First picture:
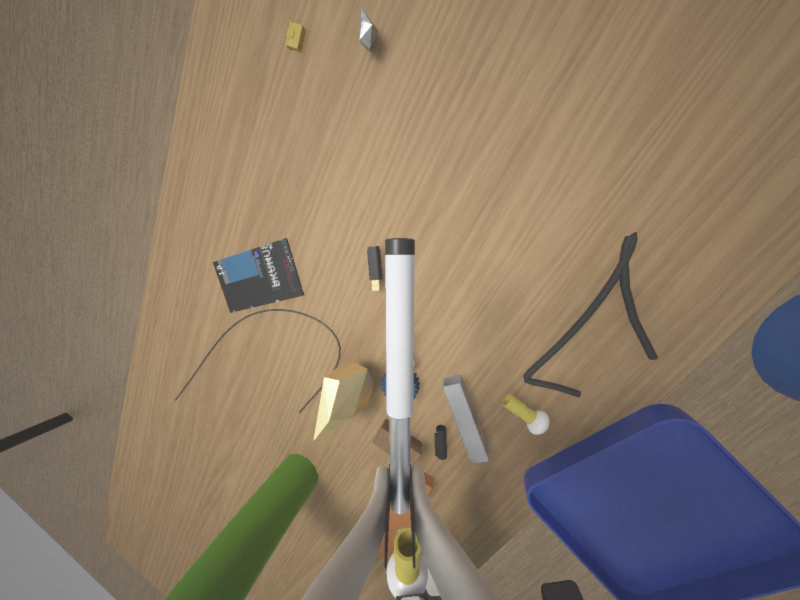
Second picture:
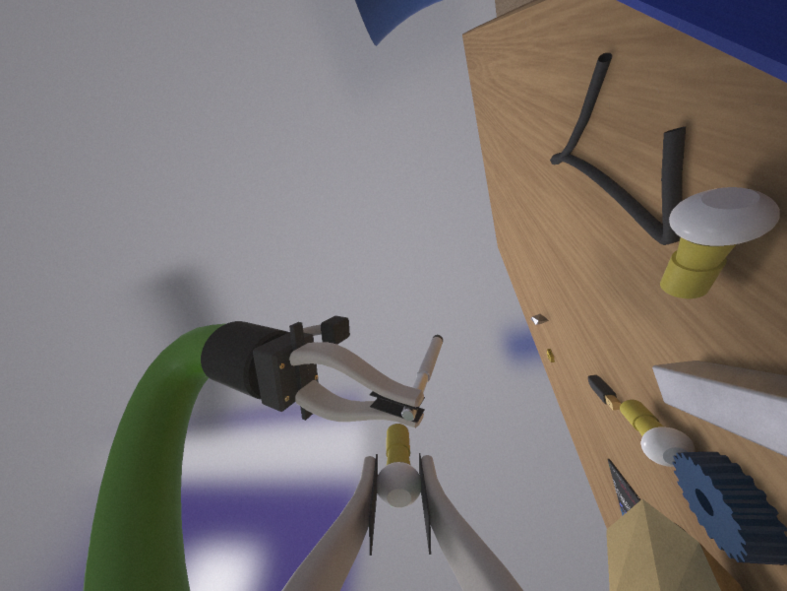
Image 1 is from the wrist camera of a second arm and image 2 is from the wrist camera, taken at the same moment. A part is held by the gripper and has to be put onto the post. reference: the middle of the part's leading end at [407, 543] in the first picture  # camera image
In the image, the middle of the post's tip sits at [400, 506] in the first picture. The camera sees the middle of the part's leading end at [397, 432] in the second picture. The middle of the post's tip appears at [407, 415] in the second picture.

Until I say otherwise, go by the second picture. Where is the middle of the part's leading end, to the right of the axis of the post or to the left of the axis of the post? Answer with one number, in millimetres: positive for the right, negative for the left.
-2.2

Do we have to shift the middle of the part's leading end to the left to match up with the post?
no

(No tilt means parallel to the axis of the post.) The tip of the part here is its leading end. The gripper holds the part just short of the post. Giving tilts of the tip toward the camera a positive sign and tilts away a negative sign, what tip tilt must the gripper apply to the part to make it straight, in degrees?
+6°

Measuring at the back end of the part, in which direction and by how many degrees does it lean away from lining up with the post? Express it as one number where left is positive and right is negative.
-17°

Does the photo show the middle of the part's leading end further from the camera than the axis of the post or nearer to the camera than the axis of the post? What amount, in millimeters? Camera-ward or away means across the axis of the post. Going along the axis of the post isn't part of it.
nearer, 3.7 mm

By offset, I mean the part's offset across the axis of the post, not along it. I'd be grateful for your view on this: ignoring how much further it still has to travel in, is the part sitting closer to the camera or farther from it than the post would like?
closer
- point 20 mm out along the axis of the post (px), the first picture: [400, 538]
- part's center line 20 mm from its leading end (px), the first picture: [407, 560]
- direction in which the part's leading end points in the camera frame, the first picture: [-0.01, -0.89, -0.45]
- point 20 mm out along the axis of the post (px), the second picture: [400, 435]
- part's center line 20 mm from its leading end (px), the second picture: [398, 458]
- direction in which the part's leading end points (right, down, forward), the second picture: [0.00, -0.26, 0.97]
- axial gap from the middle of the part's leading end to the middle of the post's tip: 21.9 mm
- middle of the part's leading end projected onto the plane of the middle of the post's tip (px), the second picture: [406, 410]
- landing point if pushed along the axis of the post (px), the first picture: [407, 507]
